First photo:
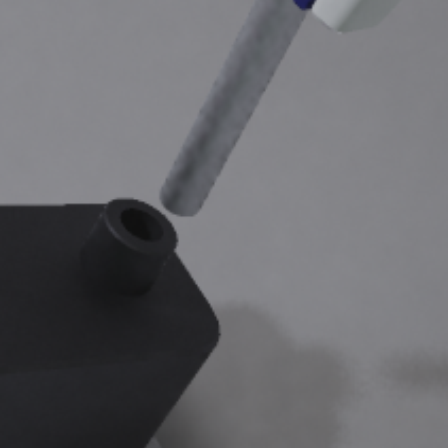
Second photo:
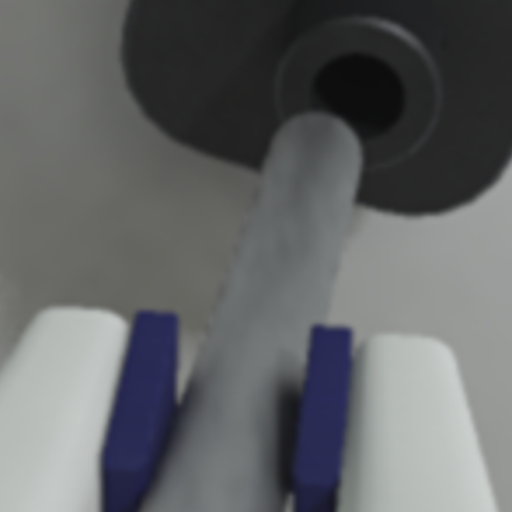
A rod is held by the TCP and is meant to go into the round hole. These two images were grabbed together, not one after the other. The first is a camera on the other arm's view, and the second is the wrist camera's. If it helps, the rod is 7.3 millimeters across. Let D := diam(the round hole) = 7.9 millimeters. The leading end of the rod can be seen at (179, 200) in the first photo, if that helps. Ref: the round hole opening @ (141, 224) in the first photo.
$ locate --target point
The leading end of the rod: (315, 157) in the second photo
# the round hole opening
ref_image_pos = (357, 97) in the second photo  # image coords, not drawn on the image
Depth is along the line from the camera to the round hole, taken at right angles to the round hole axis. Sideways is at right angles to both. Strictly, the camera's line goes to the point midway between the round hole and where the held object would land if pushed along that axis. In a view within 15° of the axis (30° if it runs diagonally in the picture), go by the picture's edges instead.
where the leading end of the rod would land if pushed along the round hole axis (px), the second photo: (321, 111)
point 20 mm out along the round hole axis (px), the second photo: (345, 221)

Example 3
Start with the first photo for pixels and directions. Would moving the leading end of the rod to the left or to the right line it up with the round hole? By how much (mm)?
3 mm left

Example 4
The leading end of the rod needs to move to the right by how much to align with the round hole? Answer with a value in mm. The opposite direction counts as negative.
-3
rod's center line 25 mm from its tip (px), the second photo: (283, 271)
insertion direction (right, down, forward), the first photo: [-0.38, 0.69, 0.62]

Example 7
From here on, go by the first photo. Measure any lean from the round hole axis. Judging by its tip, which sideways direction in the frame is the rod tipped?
Right

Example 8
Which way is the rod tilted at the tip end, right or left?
Right
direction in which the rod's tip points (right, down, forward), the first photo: [-0.26, 0.61, 0.75]
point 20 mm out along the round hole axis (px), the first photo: (196, 133)
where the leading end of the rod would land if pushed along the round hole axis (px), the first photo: (158, 234)

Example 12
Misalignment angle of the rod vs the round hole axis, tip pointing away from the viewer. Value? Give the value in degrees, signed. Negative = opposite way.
+10.5
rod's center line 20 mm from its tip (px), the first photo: (225, 113)
